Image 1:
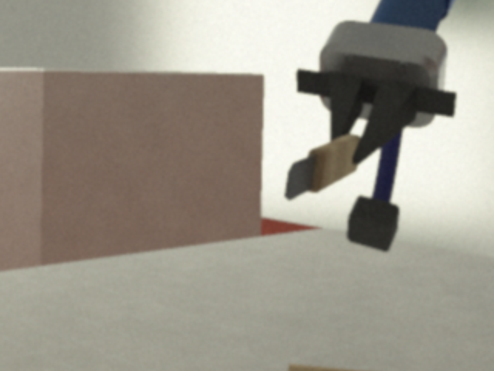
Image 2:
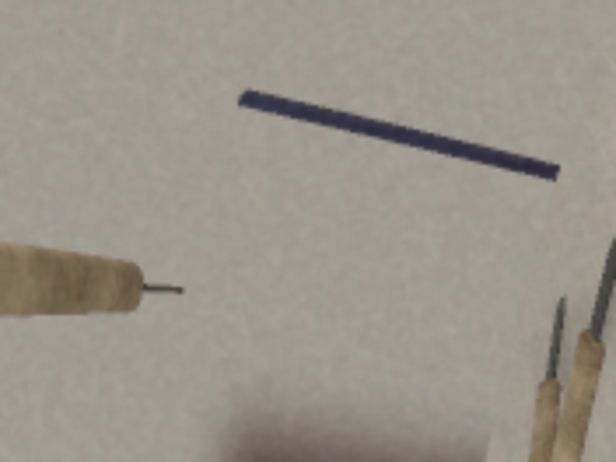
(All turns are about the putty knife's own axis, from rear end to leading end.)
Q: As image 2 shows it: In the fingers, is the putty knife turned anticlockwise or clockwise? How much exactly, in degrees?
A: 0°
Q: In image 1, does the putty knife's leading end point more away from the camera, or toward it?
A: Toward
